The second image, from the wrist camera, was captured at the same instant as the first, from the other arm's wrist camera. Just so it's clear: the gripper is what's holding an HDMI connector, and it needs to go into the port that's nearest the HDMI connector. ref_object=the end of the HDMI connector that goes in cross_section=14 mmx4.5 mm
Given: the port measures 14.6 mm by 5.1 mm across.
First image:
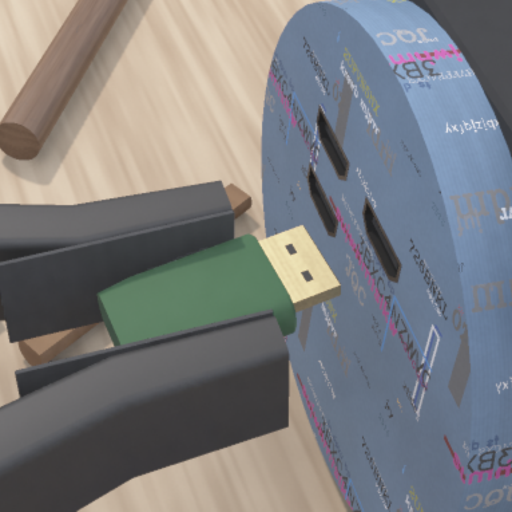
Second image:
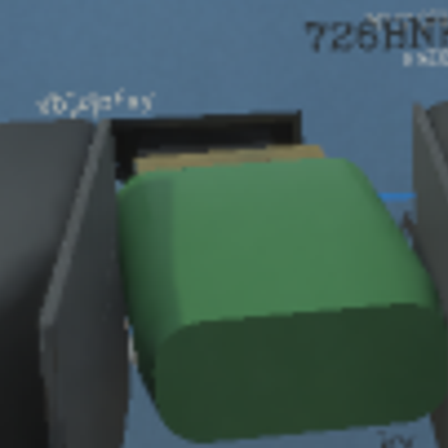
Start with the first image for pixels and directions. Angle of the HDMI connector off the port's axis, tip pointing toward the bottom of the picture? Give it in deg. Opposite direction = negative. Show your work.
Tip at [322, 262]
30 mm back along its center line: [156, 325]
If it were straight, that would be at [148, 290]
The difference has a component of 36.2 px toward the bottom of the picture
At about 6.35 px/mm, that's 36.2 / 6.35 = 5.7 mm
Its back end leans asin(5.7 / 30) = 11° that way, so its tip points toward the top of the picture
=> -11
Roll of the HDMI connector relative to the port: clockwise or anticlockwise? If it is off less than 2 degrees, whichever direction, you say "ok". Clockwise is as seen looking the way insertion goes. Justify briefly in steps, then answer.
Across its tip, its midline runs from [304, 233] to [341, 293]
Matched to the port, that would run from [304, 233] to [341, 293]
So it's rolled about 0°
=> ok
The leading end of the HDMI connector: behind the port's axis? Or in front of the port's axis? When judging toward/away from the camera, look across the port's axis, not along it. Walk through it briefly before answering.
Tip at [322, 262], port at [380, 243]
Gap along the axis ≈ 11.3 mm
Pushed straight in, it lands at [385, 252]
Its miss has a component of 2.8 px toward the viewer
Scale that way ≈ 2.12 px/mm
Offset = 2.8 / 2.12 = 1.3 mm
=> in front
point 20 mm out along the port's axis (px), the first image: [269, 260]
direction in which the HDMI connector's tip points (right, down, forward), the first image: [0.93, -0.29, 0.23]
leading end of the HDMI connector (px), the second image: [228, 178]
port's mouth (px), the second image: [204, 155]
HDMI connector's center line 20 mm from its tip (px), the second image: [264, 269]
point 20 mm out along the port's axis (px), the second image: [197, 199]
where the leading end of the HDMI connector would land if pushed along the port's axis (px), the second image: [230, 154]
